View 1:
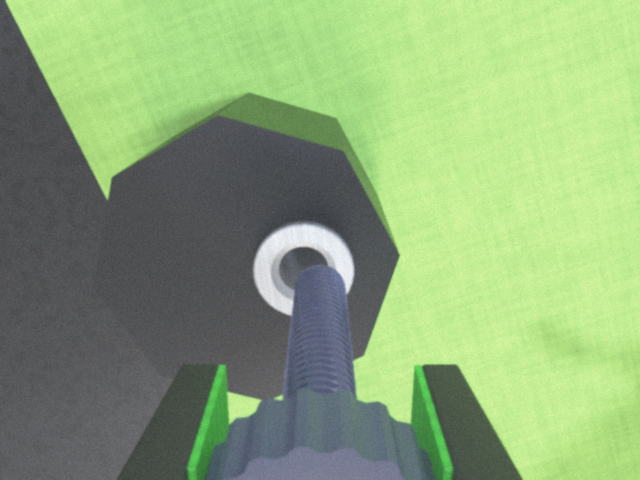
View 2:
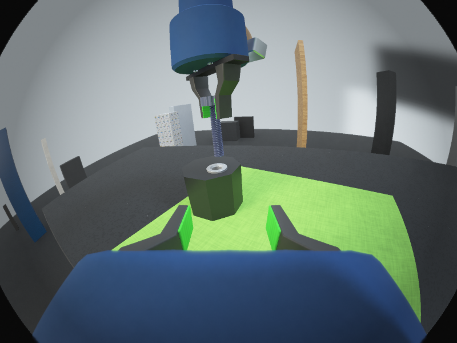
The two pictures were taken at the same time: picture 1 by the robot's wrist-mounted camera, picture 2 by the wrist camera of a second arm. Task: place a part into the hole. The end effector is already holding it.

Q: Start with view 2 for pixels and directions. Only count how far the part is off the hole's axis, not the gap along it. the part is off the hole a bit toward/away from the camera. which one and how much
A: toward, 2.1 mm
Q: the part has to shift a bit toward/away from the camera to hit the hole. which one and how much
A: away, 2.1 mm
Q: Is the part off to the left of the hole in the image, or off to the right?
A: It's off to the right.
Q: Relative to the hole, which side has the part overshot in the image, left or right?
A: Right
